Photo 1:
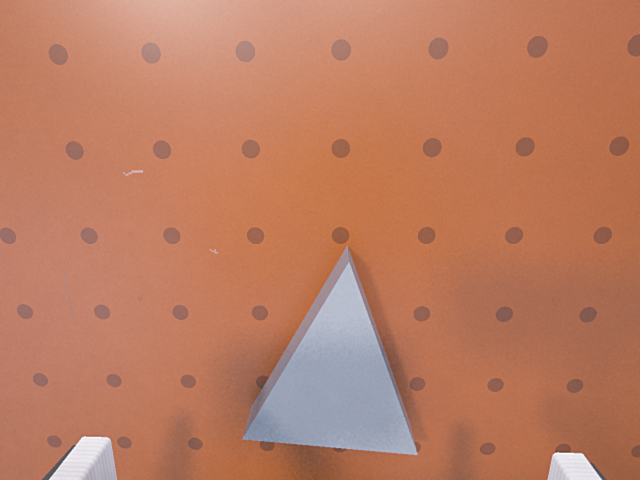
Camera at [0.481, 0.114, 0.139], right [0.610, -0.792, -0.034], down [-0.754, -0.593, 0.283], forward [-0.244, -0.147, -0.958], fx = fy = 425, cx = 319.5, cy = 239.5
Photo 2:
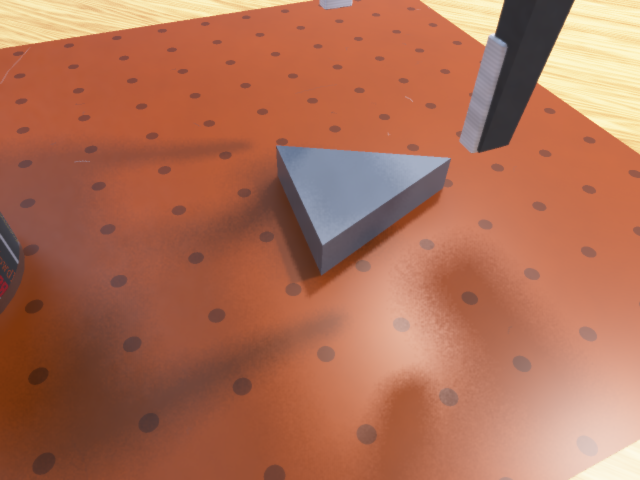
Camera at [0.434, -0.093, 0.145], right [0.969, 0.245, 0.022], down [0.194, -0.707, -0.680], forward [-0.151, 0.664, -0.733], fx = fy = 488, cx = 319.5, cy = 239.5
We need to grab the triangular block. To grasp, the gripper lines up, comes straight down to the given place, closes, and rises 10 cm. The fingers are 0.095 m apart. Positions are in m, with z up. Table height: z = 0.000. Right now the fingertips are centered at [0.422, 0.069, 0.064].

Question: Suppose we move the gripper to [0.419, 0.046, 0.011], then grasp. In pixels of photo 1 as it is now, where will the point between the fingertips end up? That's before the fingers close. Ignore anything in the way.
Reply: [377, 385]

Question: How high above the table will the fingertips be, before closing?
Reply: 0.011 m

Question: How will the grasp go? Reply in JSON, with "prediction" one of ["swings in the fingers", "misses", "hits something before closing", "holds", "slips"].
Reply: {"prediction": "holds"}
